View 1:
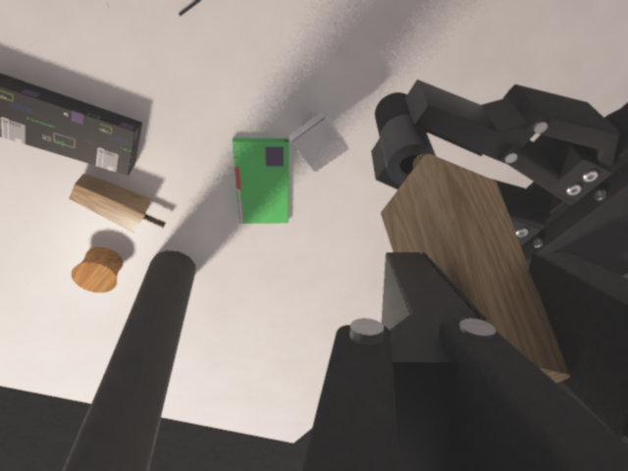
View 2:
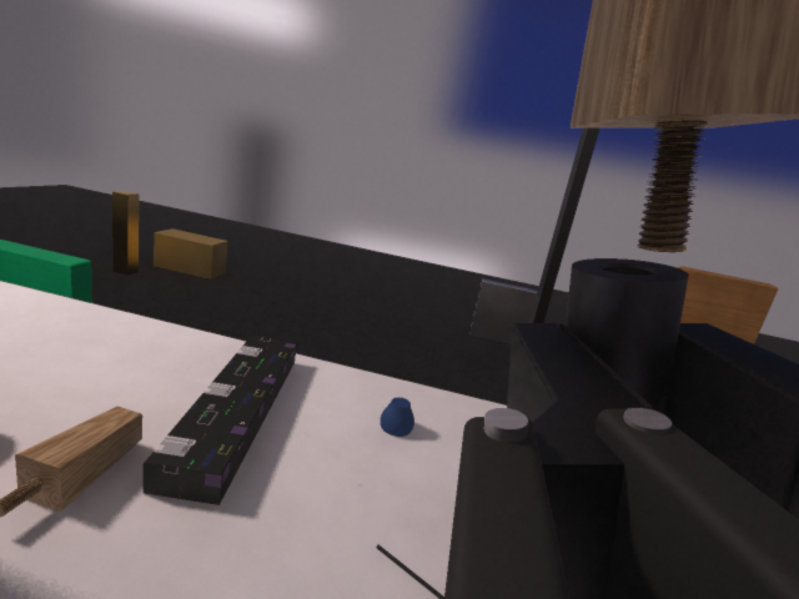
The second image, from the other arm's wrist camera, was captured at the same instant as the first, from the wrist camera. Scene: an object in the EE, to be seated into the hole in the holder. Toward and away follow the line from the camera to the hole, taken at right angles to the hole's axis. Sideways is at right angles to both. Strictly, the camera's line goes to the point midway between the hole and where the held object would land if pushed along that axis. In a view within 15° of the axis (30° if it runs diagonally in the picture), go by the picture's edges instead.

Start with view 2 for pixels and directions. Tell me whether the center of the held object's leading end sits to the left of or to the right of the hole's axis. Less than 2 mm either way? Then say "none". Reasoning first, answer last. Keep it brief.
Tip at (661, 248), hole at (627, 268)
Gap along the axis ≈ 3.9 mm
Pushed straight in, it lands at (657, 269)
Its miss has a component of 29.8 px right
Scale that way ≈ 6.16 px/mm
Offset = 29.8 / 6.16 = 4.8 mm
Answer: right
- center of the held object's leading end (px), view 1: (423, 162)
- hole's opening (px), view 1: (411, 165)
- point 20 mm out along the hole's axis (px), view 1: (422, 199)
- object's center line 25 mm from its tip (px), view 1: (438, 206)
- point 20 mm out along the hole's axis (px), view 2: (643, 154)
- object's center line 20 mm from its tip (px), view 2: (679, 130)
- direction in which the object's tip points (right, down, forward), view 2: [0.00, 0.96, 0.28]
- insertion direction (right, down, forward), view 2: [0.00, 0.96, 0.28]
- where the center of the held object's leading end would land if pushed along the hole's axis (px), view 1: (421, 156)
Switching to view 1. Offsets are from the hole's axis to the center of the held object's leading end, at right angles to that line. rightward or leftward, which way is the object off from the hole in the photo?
rightward
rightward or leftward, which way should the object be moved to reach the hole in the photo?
leftward
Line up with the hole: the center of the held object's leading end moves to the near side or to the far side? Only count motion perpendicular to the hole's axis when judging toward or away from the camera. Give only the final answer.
far side
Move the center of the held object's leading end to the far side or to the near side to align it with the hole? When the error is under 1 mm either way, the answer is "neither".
far side
